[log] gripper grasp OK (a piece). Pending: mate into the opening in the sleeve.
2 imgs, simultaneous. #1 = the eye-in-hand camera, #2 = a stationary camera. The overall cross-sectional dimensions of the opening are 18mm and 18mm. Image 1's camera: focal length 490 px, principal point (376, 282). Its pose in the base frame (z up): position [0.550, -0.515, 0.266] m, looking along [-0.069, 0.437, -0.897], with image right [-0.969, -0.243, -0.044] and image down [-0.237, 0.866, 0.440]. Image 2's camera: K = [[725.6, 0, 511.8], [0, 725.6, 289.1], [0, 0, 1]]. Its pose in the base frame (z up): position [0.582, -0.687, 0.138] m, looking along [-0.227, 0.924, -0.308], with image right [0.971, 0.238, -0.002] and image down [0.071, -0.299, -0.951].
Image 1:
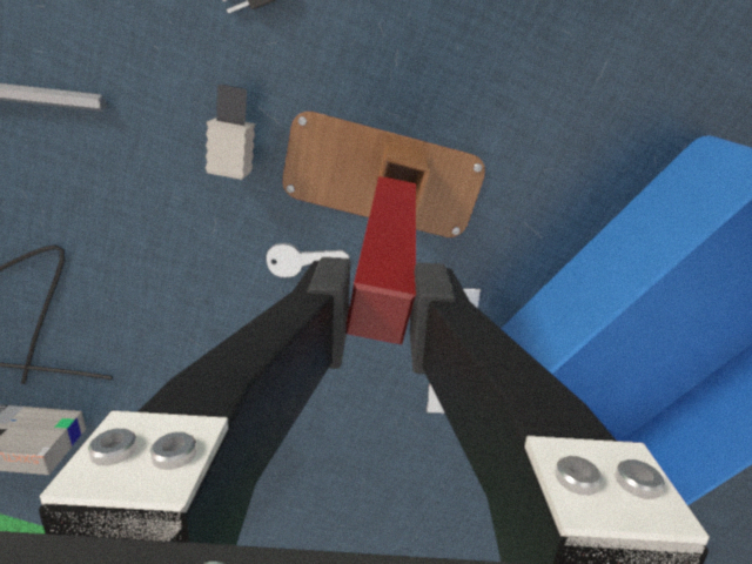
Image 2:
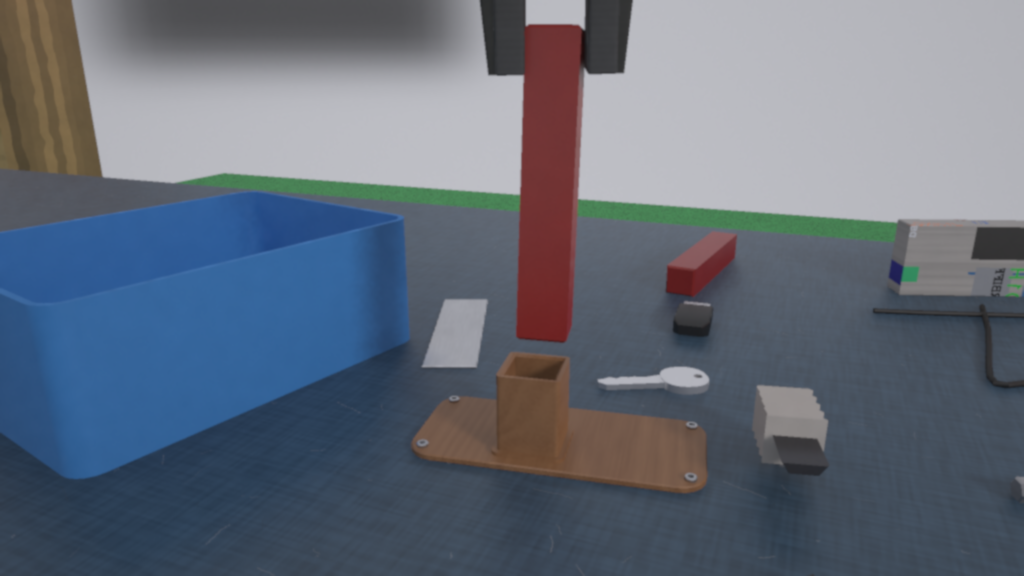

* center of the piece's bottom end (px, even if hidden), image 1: (393, 197)
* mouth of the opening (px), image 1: (401, 185)
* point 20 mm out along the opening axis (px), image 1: (401, 197)
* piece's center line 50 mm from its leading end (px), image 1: (388, 240)
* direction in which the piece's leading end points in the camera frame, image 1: [0.07, -0.48, 0.87]
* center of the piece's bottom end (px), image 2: (544, 334)
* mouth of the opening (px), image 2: (533, 366)
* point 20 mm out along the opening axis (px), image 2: (534, 313)
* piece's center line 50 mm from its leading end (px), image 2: (550, 192)
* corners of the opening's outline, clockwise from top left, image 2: (515, 354), (563, 358), (554, 379), (503, 374)
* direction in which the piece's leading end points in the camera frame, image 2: [-0.03, 0.96, 0.26]
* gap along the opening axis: 11.2 mm
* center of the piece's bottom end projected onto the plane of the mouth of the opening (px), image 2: (544, 363)
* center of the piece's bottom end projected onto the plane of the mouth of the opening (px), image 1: (393, 190)

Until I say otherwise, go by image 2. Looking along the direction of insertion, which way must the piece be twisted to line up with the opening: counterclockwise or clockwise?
clockwise

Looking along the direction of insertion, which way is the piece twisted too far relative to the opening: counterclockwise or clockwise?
counterclockwise

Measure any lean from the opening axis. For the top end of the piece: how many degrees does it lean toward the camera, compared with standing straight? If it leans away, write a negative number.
-3°

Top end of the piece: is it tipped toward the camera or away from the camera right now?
away

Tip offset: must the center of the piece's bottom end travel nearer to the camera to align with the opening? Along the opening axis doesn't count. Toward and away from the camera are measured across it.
yes

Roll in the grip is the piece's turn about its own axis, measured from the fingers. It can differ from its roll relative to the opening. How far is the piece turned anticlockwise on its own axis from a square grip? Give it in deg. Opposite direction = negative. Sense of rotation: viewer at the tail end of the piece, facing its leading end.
-8

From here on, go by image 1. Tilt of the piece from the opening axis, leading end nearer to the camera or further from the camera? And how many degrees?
nearer, 3°

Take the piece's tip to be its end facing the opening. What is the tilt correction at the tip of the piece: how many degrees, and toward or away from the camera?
3° away from the camera
